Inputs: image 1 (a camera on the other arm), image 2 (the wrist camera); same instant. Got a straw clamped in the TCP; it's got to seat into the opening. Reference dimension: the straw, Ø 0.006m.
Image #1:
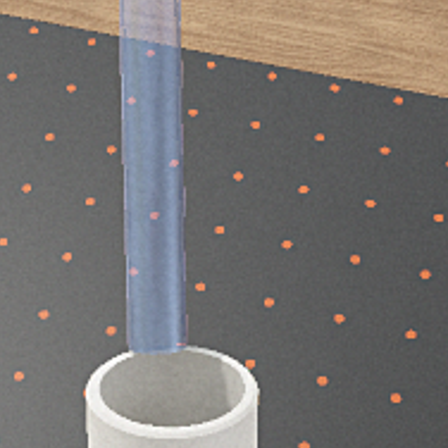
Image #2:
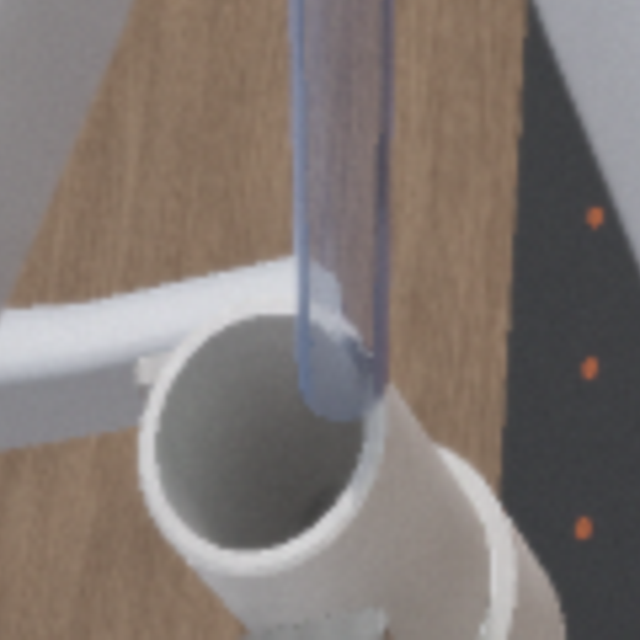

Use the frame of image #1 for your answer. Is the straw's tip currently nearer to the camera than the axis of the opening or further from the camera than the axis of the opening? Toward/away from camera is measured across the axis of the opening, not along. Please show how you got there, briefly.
Image #1: tip at (157, 346), opening at (172, 386)
Image #2: tip at (343, 373), opening at (260, 429)
Let g be the gap along the axis, d the offset away from image #1's camera, and s the offset to the right in image #1
s ≈ -1.4 mm
In image #1 it looks 4.1 mm out along the axis: 0.85 g + 0.53 d = 4.1
In image #2 it looks 6.1 mm across the axis (right is positive): 0.87 d - 0.49 s = 6.1
Solving: g = 0.9 mm, d = 6.2 mm
Answer: further

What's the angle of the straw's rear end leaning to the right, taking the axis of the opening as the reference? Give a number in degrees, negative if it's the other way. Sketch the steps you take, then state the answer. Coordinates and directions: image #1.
Tip at (157, 346)
20 mm back along its center line: (153, 151)
If it were straight, that would be at (155, 165)
The difference has a component of 2.7 px to the left
At about 10.24 px/mm, that's 2.7 / 10.24 = 0.3 mm
Its rear end leans asin(0.3 / 20) = 1° that way, so its tip points to the right
Answer: -1

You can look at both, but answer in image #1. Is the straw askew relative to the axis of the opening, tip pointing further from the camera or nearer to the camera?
nearer
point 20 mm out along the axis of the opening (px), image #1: (171, 200)
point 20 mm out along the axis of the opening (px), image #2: (170, 314)
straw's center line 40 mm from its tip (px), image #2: (342, 65)
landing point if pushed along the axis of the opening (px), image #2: (346, 378)
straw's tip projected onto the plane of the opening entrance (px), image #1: (157, 354)

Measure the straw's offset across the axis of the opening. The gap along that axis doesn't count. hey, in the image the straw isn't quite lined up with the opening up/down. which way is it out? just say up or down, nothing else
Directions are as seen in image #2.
up
